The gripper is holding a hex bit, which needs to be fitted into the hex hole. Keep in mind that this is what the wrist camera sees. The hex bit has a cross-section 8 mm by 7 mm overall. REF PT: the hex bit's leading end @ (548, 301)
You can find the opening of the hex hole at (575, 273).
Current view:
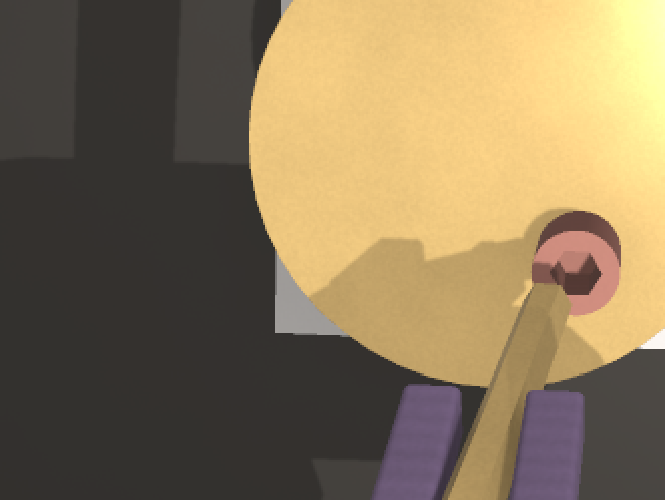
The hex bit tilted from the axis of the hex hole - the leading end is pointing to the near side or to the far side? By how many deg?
Near side, 10 degrees

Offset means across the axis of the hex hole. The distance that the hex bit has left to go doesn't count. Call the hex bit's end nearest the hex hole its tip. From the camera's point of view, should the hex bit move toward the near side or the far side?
Toward the near side.

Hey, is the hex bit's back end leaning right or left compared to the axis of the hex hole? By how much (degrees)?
Left, 5 degrees

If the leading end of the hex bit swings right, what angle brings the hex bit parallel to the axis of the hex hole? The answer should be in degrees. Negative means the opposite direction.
-5

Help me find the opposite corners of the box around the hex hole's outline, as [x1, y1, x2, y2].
[551, 251, 600, 295]

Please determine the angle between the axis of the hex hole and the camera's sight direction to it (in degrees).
22 degrees

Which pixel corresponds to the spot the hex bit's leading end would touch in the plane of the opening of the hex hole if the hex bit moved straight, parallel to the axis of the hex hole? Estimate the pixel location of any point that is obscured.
(552, 283)

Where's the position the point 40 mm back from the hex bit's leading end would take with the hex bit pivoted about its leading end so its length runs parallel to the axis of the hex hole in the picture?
(522, 426)
